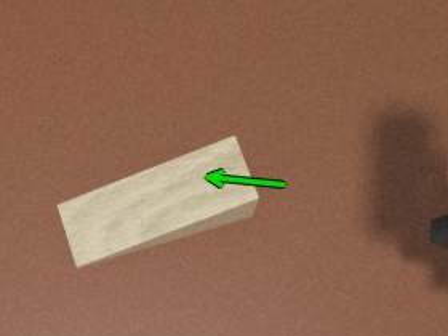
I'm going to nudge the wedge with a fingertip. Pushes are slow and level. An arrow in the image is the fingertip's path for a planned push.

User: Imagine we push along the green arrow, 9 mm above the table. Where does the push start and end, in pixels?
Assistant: From (283, 184) to (208, 177)

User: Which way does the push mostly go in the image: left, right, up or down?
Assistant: left

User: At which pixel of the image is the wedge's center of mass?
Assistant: (179, 198)

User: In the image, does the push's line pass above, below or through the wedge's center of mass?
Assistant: Above it

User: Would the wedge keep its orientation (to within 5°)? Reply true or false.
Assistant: false
